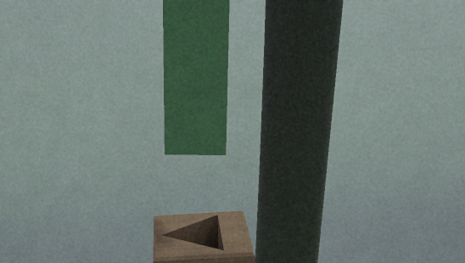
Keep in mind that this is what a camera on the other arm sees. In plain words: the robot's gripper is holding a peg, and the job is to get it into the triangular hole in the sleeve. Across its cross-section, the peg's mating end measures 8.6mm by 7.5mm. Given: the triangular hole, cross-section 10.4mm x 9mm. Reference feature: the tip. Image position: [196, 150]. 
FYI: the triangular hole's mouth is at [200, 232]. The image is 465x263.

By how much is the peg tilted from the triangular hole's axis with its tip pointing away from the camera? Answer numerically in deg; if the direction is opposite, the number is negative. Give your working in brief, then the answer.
If it were straight, the peg would be seen about 66° from end-on
It's seen about 76° from end-on
Its rear end leans 76 - 66 = 10° farther from the camera, so its tip points closer to the camera
=> -10
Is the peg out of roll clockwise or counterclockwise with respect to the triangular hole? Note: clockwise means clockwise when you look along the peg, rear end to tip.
counterclockwise
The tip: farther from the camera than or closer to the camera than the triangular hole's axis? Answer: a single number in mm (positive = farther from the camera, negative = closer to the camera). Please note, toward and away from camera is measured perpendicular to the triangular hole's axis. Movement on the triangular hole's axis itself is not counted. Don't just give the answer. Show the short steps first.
Tip at [196, 150], triangular hole at [200, 232]
Gap along the axis ≈ 12.5 mm
Pushed straight in, it lands at [198, 225]
Its miss has a component of 7.9 px farther from the camera
Scale that way ≈ 3.39 px/mm
Offset = 7.9 / 3.39 = 2.3 mm
=> 2.3
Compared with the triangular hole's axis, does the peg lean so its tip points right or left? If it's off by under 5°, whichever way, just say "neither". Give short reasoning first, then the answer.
Tip at [196, 150]
10 mm back along its center line: [196, 80]
If it were straight, that would be at [193, 83]
The difference has a component of 3.2 px right
At about 7.29 px/mm, that's 3.2 / 7.29 = 0.4 mm
Its rear end leans asin(0.4 / 10) = 2° that way, so its tip points left
=> neither
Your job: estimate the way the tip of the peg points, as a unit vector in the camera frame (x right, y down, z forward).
[0.02, 0.94, 0.33]
